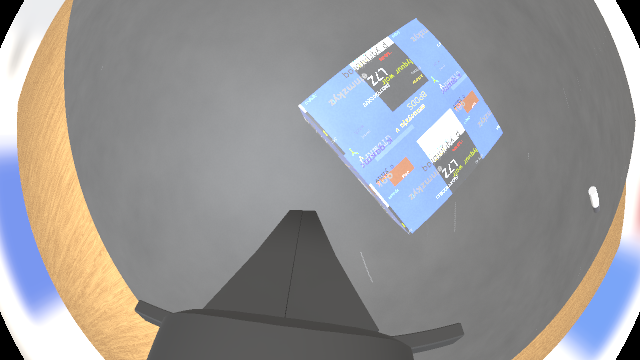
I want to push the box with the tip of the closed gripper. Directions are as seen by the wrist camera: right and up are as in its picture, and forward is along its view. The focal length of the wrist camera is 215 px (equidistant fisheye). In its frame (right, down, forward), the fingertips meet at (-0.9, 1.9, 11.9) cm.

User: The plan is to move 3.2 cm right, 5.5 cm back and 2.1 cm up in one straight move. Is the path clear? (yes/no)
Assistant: yes

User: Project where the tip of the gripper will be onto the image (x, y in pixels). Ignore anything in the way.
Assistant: (393, 172)

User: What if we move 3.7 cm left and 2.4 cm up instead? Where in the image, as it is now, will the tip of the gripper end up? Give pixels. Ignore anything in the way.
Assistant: (239, 171)

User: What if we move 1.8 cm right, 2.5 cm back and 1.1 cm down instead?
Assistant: (338, 246)

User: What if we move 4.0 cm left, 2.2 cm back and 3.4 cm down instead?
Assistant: (226, 281)
